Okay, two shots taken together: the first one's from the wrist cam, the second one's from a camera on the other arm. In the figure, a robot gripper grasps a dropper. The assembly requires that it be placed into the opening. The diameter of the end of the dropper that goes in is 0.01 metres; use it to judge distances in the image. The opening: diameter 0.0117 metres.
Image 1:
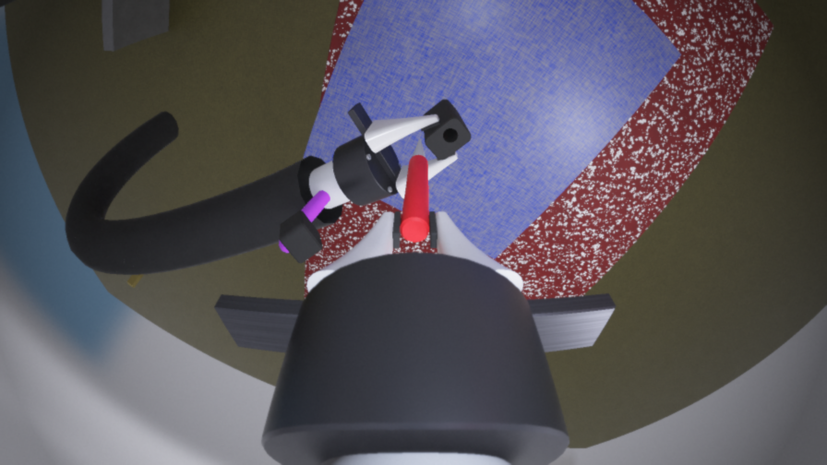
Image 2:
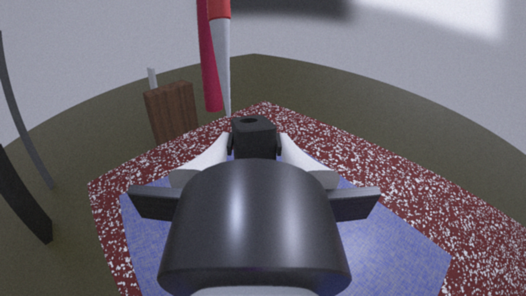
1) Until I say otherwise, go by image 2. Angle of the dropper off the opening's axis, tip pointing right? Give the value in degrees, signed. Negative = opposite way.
3

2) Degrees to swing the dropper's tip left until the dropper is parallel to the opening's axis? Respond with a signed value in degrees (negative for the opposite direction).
3

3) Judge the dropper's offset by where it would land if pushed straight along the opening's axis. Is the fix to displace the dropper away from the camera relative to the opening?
Yes

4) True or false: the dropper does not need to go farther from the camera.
False

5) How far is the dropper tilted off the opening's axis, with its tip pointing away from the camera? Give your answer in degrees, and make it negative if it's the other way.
0
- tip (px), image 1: (419, 140)
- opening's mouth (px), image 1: (450, 135)
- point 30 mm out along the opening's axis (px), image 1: (454, 148)
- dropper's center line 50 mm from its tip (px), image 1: (418, 163)
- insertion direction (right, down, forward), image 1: [0.01, -0.57, 0.82]
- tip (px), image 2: (228, 117)
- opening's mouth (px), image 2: (248, 120)
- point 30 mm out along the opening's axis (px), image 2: (246, 72)
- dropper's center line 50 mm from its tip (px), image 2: (219, 20)
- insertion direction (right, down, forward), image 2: [0.02, 0.92, 0.40]
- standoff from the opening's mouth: 8.2 mm
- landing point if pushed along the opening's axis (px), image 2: (230, 131)
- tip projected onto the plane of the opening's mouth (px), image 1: (419, 137)
